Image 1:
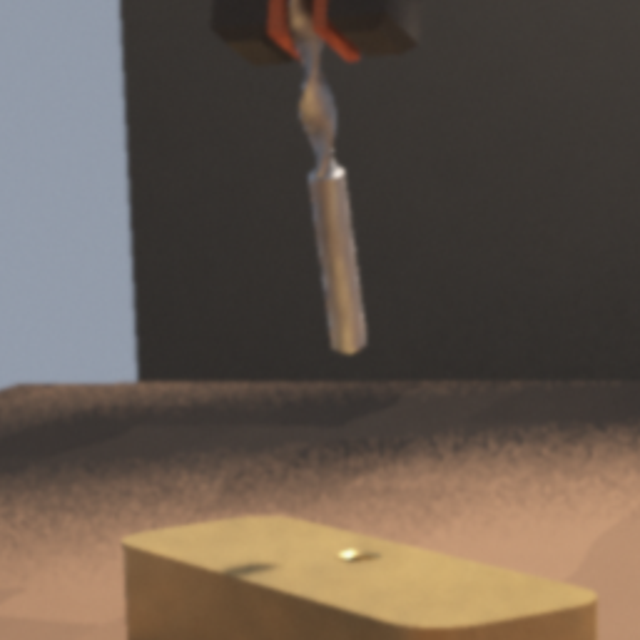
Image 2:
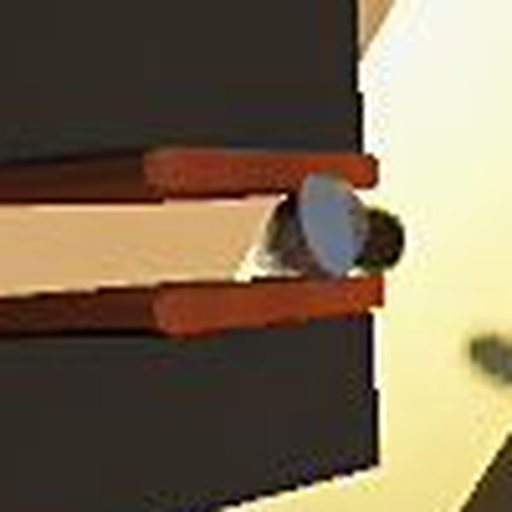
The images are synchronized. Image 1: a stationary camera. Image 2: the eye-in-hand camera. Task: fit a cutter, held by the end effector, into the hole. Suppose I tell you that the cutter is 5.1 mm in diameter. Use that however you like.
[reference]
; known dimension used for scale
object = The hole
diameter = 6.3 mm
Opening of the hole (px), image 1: [357, 556]
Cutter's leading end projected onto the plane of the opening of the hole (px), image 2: [369, 247]
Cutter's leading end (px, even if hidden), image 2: [282, 249]
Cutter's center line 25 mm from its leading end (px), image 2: [295, 243]
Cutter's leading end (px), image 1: [349, 347]
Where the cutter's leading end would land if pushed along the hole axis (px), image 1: [355, 555]

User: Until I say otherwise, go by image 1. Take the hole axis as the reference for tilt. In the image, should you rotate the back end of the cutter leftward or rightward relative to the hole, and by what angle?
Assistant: Rightward, 6°
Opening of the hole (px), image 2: [372, 241]
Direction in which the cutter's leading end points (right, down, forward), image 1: [0.19, 0.85, 0.49]

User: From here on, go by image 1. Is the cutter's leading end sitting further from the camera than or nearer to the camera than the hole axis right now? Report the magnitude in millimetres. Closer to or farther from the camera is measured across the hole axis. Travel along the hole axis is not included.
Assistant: 0.5 mm further

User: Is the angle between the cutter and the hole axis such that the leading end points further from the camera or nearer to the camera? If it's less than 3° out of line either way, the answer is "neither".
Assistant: Further

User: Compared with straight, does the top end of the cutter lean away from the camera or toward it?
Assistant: toward
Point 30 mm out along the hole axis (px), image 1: [352, 358]

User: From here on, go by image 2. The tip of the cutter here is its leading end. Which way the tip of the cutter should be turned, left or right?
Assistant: It should be turned to the right.
